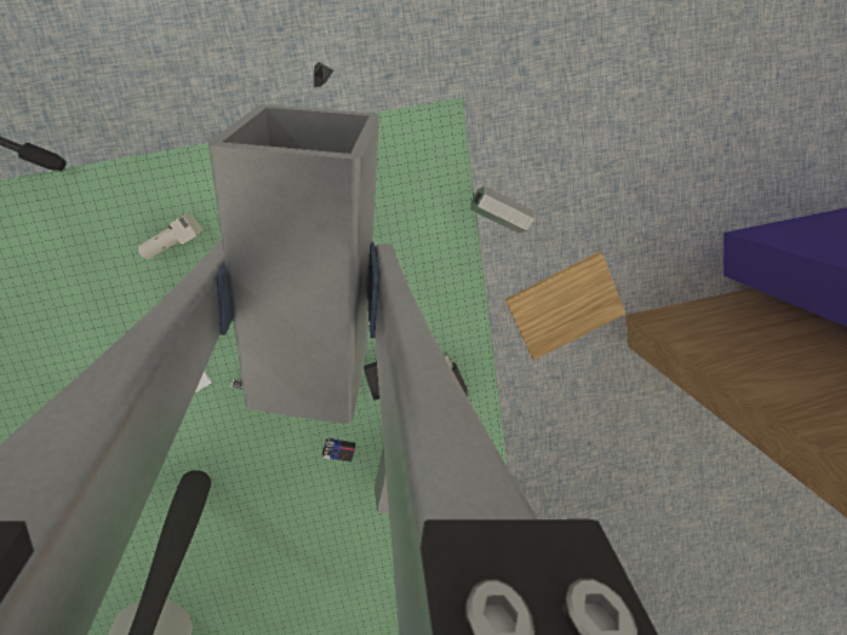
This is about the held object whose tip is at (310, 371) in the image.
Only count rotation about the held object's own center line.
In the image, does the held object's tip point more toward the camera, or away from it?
Away
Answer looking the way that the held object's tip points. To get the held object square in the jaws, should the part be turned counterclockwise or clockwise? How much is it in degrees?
Counterclockwise, 10°
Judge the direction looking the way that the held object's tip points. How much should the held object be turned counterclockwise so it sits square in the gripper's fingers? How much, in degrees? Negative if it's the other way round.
10
